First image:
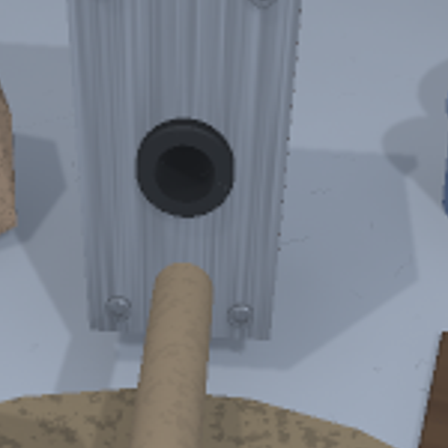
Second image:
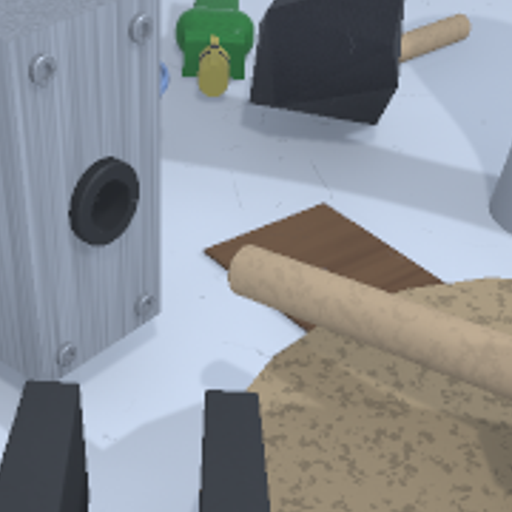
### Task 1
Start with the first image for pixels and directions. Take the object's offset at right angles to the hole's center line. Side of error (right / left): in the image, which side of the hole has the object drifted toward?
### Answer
Right

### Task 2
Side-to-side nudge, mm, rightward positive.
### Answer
-1.4 mm

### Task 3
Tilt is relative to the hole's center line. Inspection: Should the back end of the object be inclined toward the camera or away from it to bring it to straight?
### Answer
The back end should be inclined 7.3° away from the camera.
